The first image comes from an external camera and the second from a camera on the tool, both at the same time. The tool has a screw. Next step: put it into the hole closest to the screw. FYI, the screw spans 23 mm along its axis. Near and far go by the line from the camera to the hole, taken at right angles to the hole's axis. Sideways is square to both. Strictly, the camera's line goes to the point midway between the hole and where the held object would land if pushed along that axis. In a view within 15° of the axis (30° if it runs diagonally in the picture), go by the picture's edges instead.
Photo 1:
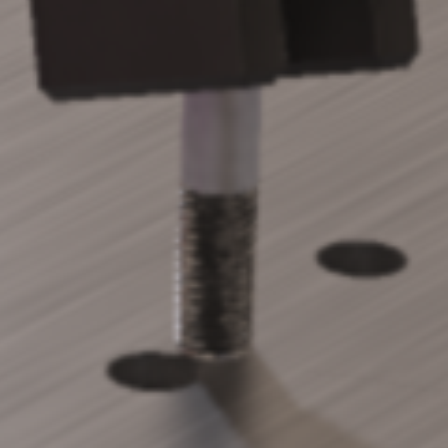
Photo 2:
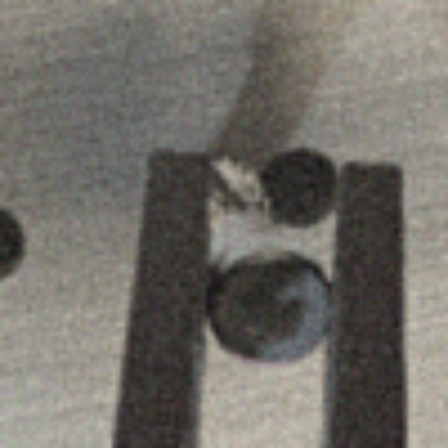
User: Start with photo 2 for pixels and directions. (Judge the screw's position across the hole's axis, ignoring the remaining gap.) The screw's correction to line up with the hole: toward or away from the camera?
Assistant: Away
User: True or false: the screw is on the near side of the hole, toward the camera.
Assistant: True
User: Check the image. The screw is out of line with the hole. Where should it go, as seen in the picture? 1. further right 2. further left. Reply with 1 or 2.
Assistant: 1
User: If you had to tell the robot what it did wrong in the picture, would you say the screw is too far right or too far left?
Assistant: I'd say it's too far left.
